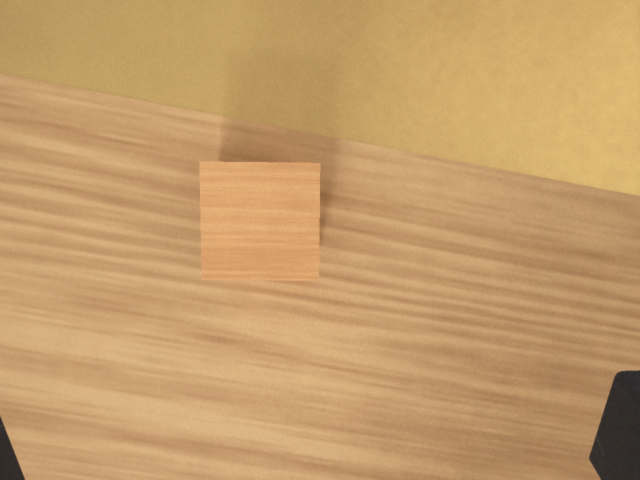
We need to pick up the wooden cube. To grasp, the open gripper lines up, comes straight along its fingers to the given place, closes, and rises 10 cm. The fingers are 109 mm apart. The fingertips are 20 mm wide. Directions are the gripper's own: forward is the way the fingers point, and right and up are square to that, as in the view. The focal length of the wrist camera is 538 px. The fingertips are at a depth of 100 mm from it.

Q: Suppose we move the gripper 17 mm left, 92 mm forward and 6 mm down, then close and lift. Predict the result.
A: It's held firmly, and lifts cleanly.
